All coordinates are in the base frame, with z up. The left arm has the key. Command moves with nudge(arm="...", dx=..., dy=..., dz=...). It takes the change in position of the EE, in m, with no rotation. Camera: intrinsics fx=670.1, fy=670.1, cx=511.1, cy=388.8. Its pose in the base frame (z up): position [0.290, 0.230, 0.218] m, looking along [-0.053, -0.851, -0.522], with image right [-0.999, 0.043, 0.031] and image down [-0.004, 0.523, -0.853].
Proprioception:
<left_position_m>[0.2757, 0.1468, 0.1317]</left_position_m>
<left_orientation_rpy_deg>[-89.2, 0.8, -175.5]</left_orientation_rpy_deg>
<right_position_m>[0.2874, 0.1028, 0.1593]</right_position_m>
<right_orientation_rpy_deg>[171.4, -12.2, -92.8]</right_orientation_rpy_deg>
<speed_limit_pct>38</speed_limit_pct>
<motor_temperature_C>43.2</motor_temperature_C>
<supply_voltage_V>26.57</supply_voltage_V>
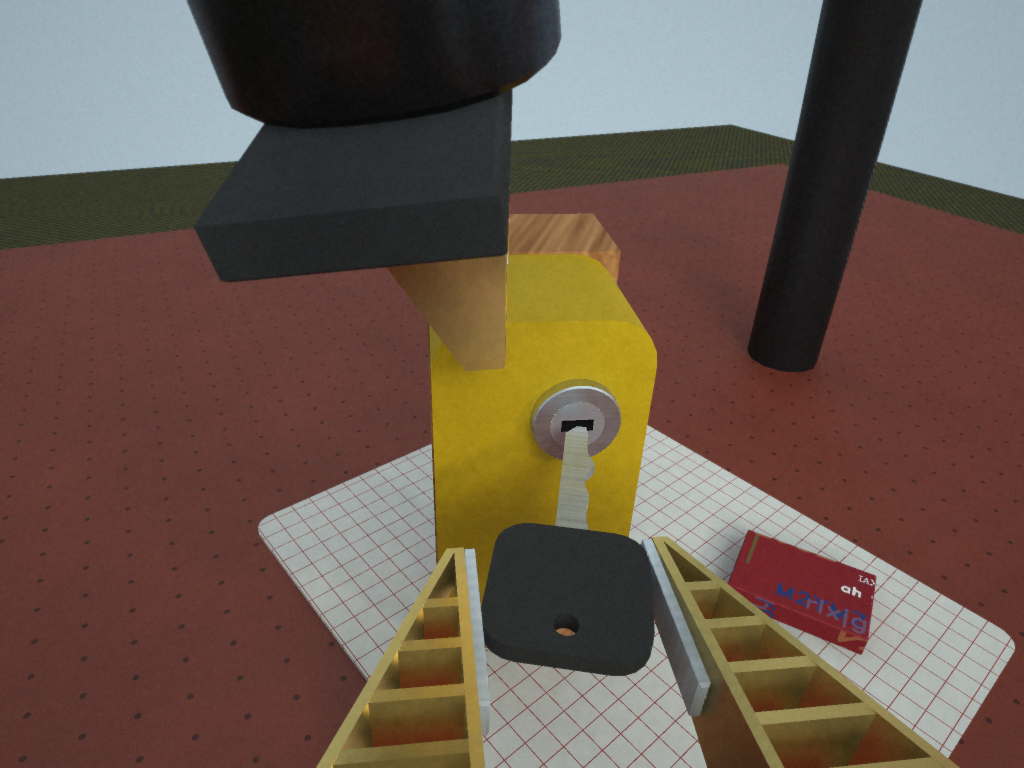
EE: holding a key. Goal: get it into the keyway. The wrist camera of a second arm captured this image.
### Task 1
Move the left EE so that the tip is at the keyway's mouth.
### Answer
nudge(arm="left", dx=0.0002, dy=-0.0041, dz=-0.0014)

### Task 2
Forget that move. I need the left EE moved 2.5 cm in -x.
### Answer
nudge(arm="left", dx=-0.0250, dy=0.0000, dz=0.0000)
